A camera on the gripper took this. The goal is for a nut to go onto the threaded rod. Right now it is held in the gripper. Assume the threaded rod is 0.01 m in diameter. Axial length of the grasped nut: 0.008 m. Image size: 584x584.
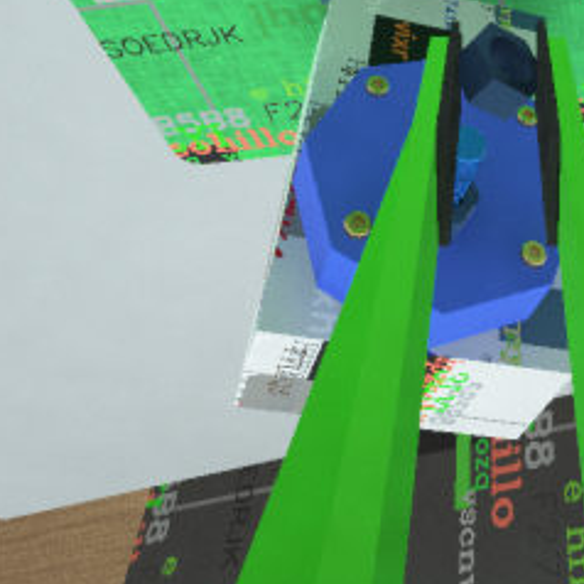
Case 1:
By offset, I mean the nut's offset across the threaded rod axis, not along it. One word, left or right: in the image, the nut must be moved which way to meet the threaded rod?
right
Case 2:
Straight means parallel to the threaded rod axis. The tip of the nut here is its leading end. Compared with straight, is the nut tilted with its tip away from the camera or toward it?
It's tilted with its tip toward the camera.
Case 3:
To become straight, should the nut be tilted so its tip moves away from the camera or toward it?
It should be tilted so its tip moves away from the camera.
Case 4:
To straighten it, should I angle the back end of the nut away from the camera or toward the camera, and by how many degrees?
Toward the camera, 10 degrees
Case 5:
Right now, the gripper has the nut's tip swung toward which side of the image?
Left
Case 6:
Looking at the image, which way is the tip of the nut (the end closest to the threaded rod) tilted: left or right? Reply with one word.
left
